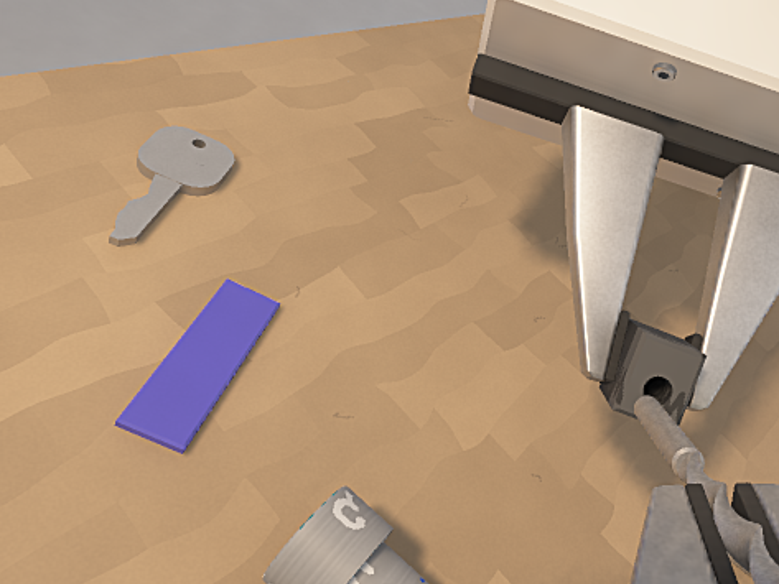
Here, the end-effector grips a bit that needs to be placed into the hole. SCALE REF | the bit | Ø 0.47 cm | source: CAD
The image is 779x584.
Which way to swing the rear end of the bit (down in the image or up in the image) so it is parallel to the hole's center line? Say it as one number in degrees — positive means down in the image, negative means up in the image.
0

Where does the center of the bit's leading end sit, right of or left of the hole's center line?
left

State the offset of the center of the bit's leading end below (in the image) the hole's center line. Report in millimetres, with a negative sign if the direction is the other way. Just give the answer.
0.1

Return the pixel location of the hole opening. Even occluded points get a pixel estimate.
(657, 391)

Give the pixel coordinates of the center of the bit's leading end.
(646, 407)

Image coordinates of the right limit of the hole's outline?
(672, 391)

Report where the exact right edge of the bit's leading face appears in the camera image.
(656, 407)

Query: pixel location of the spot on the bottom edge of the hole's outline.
(657, 406)

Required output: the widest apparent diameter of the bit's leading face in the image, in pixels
21

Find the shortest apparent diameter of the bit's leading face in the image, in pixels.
20

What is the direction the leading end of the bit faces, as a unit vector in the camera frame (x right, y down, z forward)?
[-0.04, -0.04, 1.00]

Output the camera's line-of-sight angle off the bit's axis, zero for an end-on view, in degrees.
20

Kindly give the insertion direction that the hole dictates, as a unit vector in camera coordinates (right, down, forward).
[-0.04, -0.04, 1.00]

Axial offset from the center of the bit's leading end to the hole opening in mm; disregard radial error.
11.1 mm

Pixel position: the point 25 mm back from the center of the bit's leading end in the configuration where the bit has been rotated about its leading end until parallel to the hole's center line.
(682, 456)

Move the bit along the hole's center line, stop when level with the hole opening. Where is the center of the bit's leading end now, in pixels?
(634, 391)
